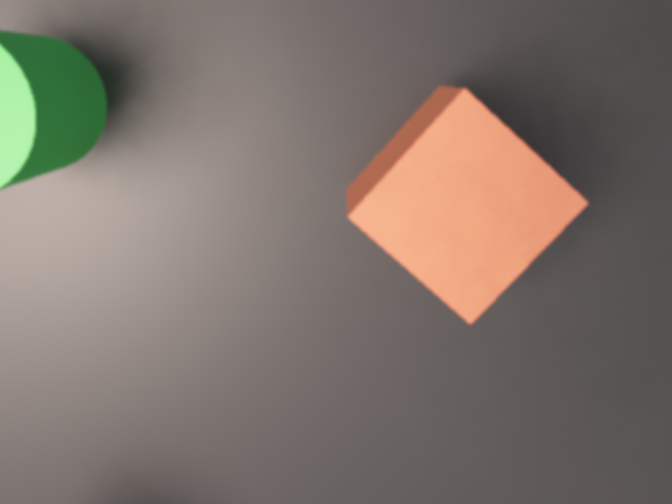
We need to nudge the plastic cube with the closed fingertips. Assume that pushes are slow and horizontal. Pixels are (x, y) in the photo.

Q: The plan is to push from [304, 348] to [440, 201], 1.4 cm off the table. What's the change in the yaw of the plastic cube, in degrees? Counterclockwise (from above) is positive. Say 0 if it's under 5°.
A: 0
